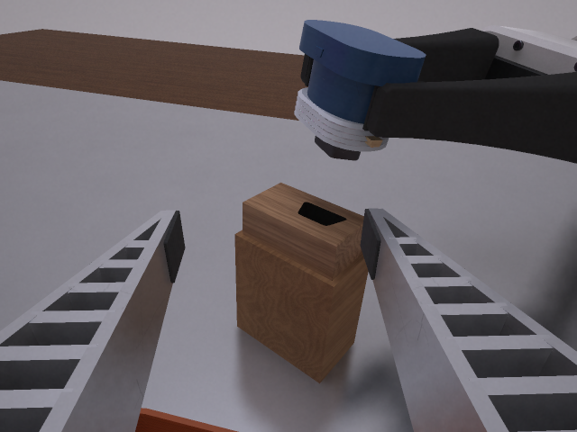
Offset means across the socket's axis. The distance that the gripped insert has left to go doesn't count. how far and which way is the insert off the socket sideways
3.1 mm right

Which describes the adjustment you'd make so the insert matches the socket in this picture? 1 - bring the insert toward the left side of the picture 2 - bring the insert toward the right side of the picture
1

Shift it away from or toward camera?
Toward

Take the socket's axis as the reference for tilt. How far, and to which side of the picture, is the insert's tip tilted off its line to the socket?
7° to the left

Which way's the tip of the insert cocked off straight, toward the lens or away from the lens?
Away

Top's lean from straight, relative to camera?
2° toward the camera.

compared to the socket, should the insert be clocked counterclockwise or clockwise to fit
counterclockwise

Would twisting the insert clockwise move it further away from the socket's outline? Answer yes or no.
Yes

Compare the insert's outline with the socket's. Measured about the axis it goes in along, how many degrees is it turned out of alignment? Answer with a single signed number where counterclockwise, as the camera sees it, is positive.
-26 degrees
